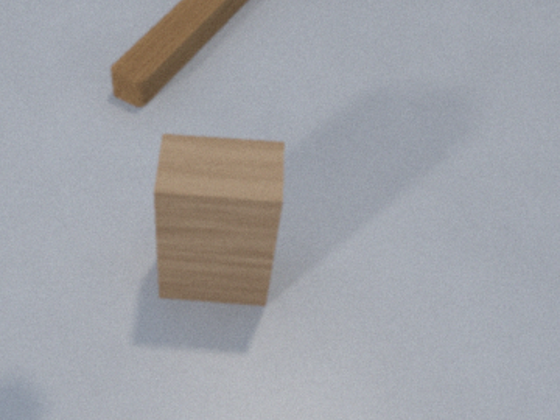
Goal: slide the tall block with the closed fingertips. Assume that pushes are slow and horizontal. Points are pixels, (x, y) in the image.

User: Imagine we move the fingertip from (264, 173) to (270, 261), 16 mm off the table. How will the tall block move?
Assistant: It slides, and turns clockwise by about 40° (seen from above).

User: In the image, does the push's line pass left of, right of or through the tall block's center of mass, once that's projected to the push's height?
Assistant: Right of it

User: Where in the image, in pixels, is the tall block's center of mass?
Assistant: (217, 225)

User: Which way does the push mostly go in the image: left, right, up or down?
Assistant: down
